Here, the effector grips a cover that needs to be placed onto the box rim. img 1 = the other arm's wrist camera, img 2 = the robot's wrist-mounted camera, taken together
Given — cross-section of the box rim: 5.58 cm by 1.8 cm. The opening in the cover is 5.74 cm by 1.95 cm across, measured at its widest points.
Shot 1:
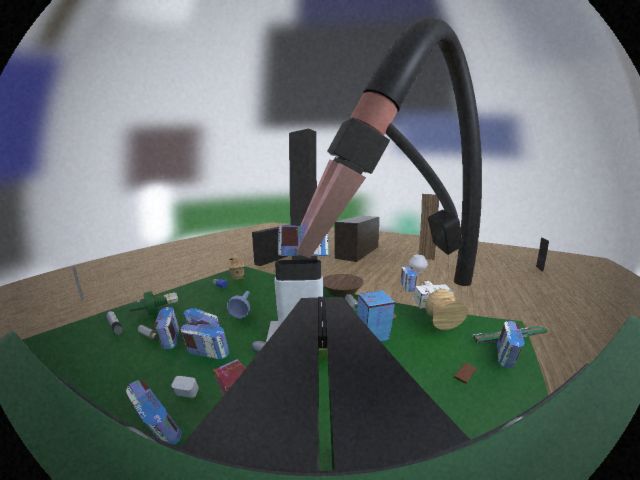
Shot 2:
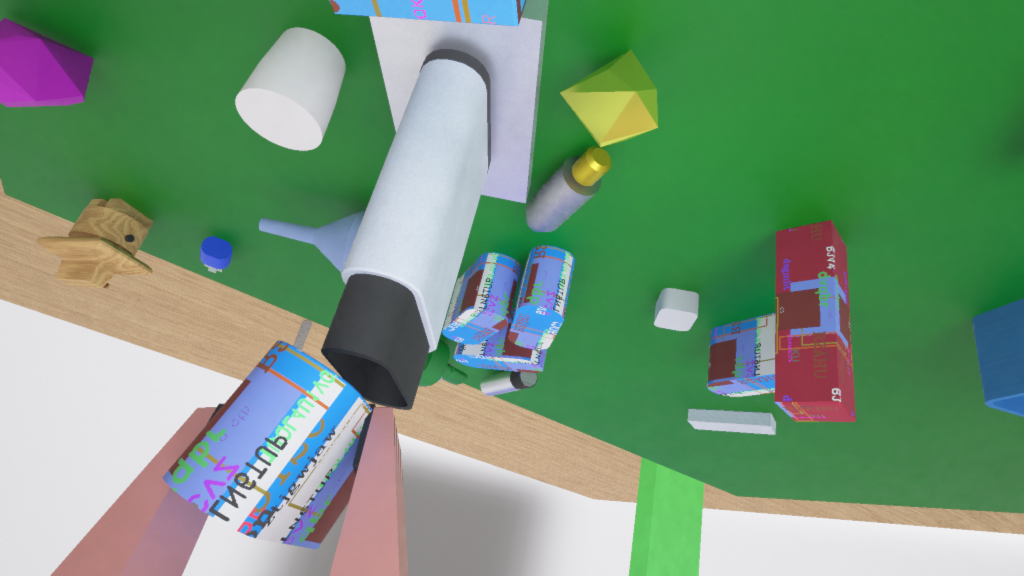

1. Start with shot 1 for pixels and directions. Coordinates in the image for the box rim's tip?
[297, 261]
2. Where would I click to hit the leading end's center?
[303, 255]
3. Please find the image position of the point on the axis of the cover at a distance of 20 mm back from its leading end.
[303, 239]
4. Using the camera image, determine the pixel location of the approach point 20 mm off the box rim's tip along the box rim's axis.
[297, 245]
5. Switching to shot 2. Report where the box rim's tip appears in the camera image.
[371, 383]
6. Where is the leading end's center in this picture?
[342, 395]
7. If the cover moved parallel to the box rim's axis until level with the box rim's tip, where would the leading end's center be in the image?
[350, 372]
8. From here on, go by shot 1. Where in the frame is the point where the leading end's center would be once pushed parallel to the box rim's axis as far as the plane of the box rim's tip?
[303, 260]
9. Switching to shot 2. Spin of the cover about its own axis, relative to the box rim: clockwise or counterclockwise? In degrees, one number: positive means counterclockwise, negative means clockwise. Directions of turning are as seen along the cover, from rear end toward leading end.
2
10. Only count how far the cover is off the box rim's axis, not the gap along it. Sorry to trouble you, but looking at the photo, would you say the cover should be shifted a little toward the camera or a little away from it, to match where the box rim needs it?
away
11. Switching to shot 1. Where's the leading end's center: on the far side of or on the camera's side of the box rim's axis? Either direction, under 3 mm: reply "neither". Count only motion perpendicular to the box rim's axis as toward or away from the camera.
far side
